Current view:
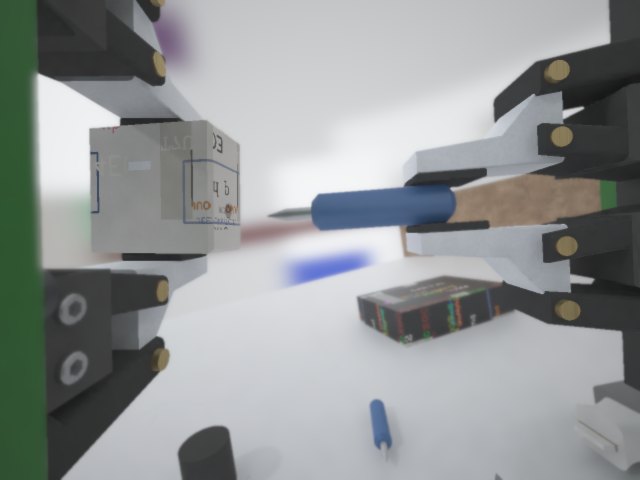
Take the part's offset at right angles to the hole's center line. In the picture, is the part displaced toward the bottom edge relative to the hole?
Yes
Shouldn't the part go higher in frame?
Yes
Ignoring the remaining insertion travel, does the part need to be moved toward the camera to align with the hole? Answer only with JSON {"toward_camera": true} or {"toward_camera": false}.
{"toward_camera": true}
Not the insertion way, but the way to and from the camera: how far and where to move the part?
1.6 mm closer to the camera
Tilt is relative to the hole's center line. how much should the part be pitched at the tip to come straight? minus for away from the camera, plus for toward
-5°
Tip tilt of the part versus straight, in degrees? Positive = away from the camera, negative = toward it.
-5°
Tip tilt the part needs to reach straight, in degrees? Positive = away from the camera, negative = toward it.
+5°
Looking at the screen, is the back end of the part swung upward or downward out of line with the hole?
upward
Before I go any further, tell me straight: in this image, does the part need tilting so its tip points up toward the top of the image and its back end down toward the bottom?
Yes
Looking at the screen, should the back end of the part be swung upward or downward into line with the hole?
downward
